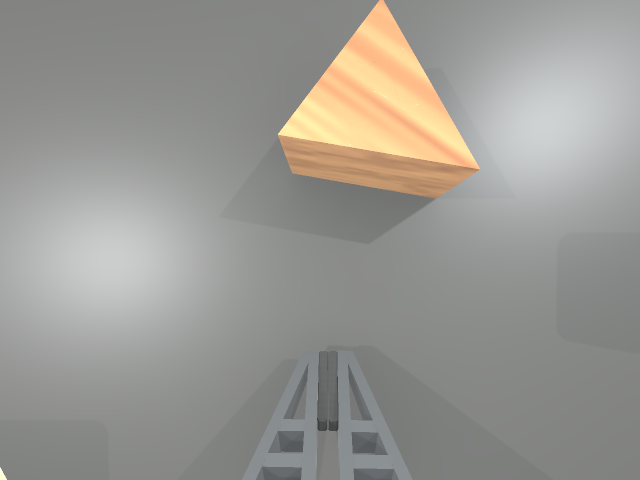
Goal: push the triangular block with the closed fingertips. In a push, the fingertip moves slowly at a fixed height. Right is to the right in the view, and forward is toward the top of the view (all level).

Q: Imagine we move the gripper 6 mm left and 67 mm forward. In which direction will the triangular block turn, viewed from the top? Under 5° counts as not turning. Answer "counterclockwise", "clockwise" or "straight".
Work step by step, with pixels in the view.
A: The push goes from (328, 356) to (308, 123).
In the view, it goes mostly up.
The center of mass is at (370, 127). Projected to the push's height, it's at (367, 138).
The push's line passes left of the center of mass.
Pushing up, left of the center of mass, turns it clockwise.
Answer: clockwise

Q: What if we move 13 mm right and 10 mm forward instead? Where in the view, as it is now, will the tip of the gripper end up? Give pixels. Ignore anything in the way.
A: (373, 320)
